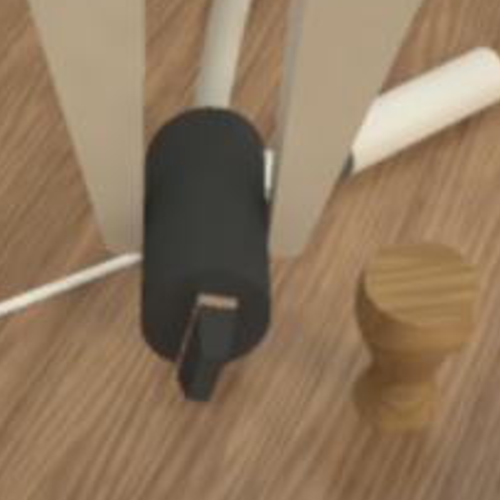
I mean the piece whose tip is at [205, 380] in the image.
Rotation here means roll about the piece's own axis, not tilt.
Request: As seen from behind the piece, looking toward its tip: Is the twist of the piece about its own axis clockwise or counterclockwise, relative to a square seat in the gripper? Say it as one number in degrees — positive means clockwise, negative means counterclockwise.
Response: -10

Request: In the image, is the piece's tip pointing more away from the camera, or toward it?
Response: Toward

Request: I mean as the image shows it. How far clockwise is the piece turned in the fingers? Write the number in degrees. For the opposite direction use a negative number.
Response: 10
